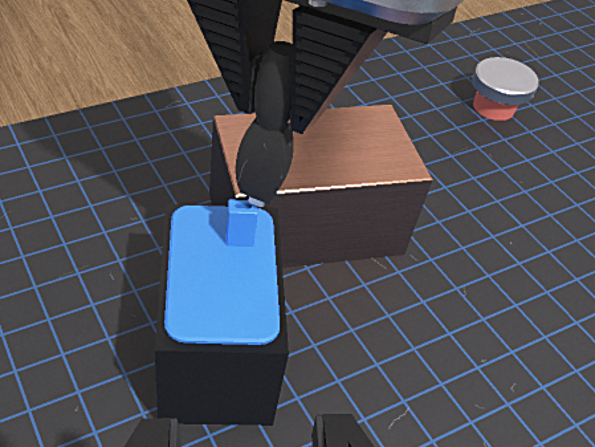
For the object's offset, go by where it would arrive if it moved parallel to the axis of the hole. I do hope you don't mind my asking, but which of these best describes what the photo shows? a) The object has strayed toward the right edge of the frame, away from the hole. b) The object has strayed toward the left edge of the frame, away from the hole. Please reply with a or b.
a

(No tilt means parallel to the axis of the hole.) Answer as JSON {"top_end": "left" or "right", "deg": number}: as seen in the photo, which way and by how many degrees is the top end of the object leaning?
{"top_end": "right", "deg": 3}

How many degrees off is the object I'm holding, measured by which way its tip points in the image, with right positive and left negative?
-3°

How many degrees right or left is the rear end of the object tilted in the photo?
3° right.

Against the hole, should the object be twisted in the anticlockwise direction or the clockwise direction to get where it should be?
anticlockwise

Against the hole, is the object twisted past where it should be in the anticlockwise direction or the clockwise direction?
clockwise
